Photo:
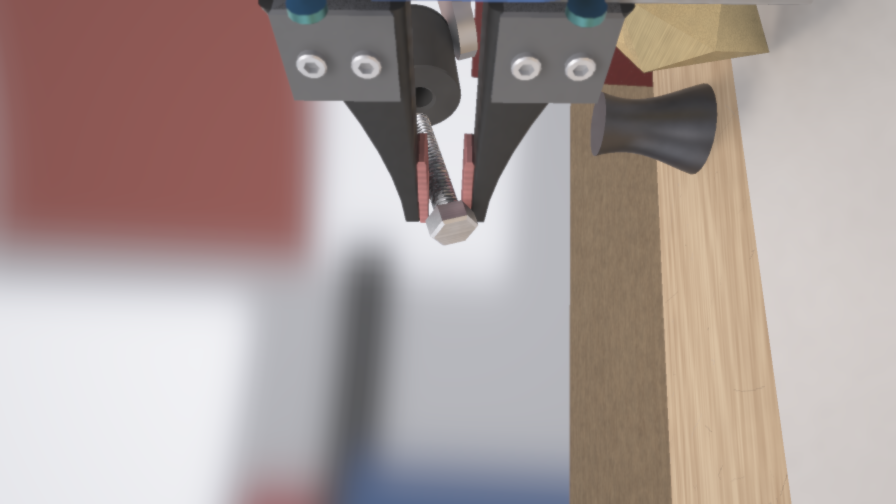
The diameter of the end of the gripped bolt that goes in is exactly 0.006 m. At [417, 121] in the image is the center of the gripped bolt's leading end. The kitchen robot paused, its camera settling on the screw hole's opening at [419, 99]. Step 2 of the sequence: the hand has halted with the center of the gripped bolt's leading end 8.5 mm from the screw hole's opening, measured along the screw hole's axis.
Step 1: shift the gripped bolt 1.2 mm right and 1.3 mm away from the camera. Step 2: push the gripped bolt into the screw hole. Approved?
Not yet. Tilt the gripped bolt's tail end 9° left, pivoting on its tip. Then make that move, and slide it straight in.
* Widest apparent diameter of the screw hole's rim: 27 px
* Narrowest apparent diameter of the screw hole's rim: 20 px
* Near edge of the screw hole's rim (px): [418, 89]
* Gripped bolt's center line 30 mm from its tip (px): [450, 218]
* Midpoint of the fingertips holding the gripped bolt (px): [445, 209]
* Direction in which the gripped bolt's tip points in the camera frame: [-0.27, -0.82, 0.51]
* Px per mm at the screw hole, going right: 4.0
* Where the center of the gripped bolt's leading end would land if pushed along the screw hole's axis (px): [414, 96]
